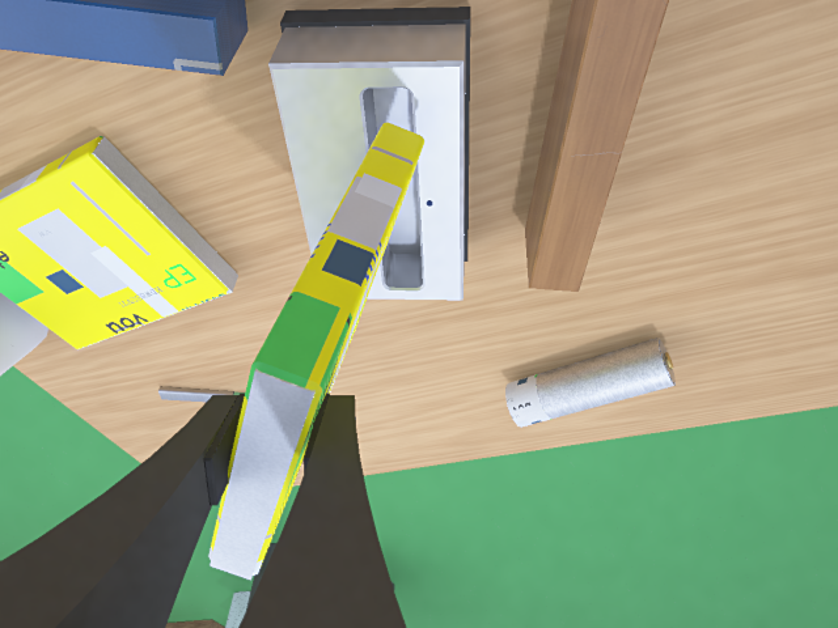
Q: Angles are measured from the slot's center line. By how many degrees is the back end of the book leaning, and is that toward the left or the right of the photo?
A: 8°, toward the left.

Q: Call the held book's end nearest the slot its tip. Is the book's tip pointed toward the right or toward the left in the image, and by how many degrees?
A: Toward the right, 8°

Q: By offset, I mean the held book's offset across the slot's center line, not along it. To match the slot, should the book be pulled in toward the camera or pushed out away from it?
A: Pulled in

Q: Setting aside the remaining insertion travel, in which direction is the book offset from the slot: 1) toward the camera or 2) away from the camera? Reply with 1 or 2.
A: 2

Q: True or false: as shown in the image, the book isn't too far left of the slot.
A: False

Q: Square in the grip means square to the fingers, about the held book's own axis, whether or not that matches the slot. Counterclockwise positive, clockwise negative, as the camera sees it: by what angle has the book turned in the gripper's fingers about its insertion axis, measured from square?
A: -18°

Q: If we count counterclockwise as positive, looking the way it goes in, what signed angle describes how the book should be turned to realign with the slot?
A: 20°

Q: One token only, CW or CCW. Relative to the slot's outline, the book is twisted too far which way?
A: CW

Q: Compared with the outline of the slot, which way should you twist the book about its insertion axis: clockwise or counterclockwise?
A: Twist it counterclockwise.

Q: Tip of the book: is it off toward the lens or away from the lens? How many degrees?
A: Away from the lens, 5°
